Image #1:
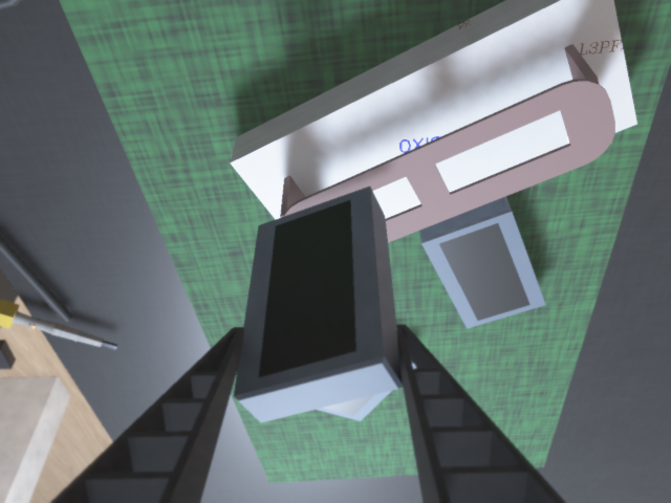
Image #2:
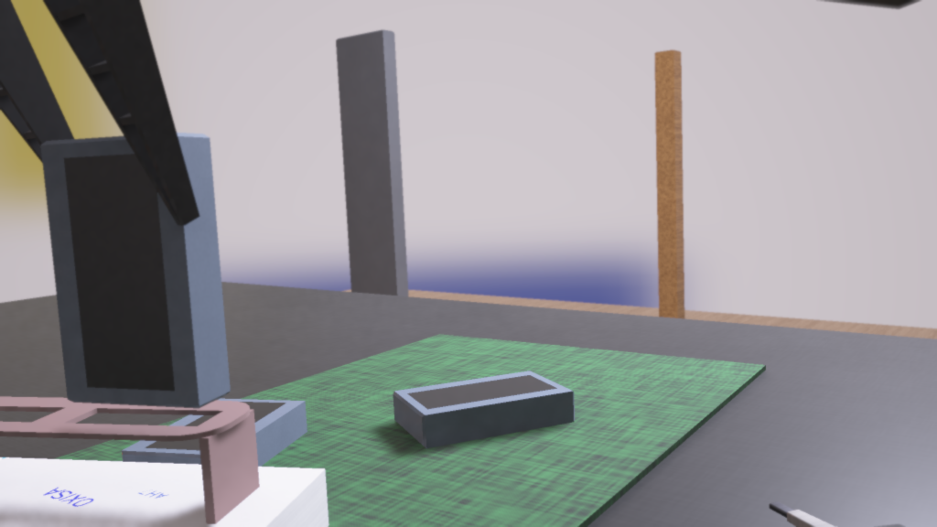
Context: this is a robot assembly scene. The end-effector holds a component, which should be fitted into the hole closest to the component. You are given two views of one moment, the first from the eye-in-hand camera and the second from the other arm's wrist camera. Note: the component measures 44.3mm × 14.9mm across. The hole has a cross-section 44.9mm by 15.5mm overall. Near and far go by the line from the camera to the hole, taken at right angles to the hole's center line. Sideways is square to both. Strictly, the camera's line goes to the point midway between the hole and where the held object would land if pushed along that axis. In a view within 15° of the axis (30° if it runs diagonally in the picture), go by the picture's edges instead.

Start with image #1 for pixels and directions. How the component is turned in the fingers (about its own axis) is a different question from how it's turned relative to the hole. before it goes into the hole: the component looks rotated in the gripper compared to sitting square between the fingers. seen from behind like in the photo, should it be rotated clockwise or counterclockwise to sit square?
clockwise
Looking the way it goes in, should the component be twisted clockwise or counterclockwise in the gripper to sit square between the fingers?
It should be twisted clockwise in the gripper.
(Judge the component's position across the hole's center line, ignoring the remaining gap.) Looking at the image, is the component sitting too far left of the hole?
Yes
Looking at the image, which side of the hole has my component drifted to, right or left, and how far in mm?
Left, 14.8 mm
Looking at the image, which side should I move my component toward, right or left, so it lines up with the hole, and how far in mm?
Right, 14.8 mm
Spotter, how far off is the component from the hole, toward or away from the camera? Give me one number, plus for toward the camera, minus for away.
+5.7 mm
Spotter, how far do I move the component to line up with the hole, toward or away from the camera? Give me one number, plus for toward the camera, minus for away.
-5.7 mm
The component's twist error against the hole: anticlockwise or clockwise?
The twist error is clockwise.
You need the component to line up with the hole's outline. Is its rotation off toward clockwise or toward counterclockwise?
It's off toward clockwise.
